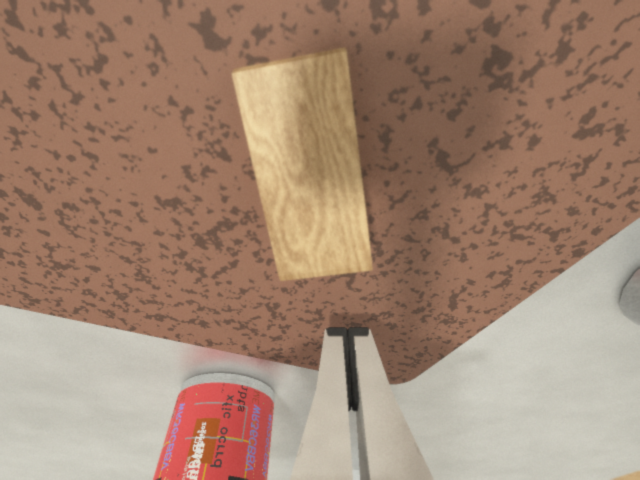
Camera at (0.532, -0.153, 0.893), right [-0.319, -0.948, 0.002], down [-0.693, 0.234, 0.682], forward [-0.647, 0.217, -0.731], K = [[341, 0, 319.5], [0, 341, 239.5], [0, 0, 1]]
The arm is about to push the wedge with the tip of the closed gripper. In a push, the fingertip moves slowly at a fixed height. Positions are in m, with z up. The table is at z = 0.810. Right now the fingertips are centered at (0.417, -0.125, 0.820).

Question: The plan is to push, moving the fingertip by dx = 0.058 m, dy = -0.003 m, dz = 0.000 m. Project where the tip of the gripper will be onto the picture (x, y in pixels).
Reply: (302, 224)

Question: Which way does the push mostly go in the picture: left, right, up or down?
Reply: up

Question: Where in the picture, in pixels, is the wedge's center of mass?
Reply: (314, 191)

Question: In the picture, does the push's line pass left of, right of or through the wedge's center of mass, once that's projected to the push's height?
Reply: Left of it

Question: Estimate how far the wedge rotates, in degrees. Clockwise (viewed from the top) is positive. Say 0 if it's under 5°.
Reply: 10
